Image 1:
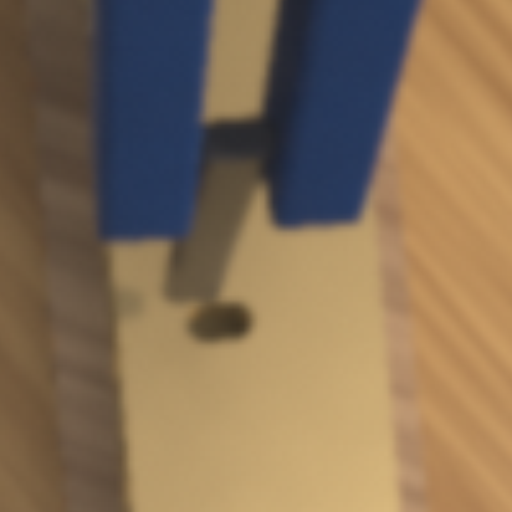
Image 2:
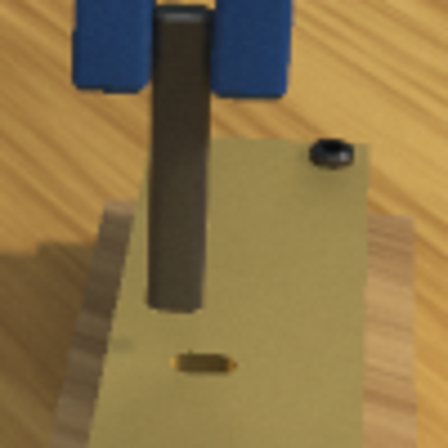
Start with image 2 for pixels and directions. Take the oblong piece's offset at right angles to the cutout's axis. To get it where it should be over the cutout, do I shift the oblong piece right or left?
right

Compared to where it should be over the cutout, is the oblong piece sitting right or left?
left

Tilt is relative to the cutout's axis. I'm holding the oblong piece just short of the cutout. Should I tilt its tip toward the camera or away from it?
Toward the camera.

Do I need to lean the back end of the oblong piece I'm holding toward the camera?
No.

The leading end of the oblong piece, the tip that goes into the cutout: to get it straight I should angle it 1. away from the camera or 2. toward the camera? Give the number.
2

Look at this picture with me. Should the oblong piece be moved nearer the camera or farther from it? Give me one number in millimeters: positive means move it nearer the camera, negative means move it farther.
+2 mm

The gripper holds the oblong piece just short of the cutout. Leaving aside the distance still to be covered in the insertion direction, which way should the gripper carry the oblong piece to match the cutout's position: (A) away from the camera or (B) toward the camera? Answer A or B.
B

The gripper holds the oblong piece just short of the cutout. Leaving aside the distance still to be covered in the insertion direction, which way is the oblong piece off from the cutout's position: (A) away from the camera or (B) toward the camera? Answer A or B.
A
